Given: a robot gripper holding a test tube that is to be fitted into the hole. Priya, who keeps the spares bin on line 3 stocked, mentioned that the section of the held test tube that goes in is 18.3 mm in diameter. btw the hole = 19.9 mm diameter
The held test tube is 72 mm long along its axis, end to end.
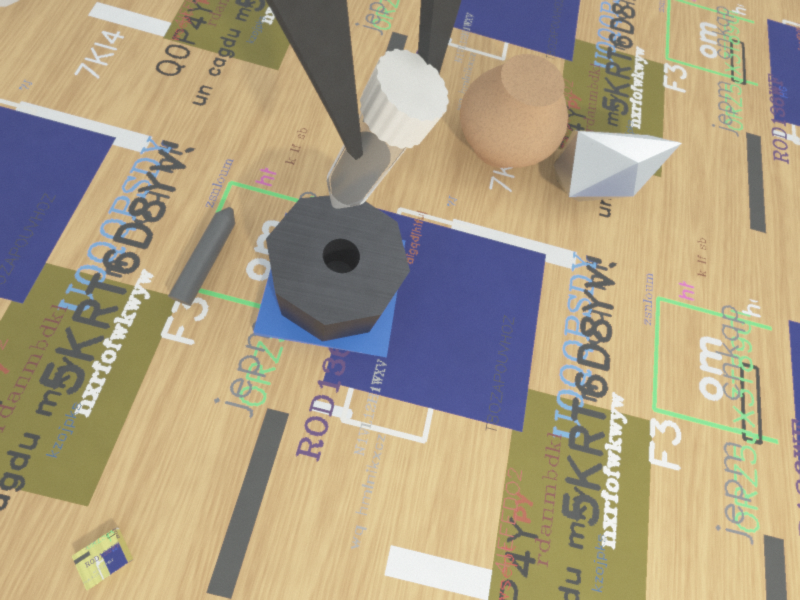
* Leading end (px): (336, 203)
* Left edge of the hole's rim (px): (322, 252)
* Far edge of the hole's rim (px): (343, 238)
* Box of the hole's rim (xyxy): [322, 238, 359, 273]
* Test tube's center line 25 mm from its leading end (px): (355, 173)
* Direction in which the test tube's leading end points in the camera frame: [-0.43, 0.24, 0.87]
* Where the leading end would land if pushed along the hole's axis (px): (331, 242)
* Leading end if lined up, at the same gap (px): (348, 220)

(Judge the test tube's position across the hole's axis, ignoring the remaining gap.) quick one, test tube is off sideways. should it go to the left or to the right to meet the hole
to the right

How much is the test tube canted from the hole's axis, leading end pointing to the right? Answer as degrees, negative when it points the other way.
-14

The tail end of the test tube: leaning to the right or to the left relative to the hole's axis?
Right

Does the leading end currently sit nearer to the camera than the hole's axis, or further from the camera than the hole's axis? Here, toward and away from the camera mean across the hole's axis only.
Further

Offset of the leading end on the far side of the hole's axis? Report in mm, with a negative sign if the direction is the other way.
6.8
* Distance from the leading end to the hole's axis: 9.1 mm
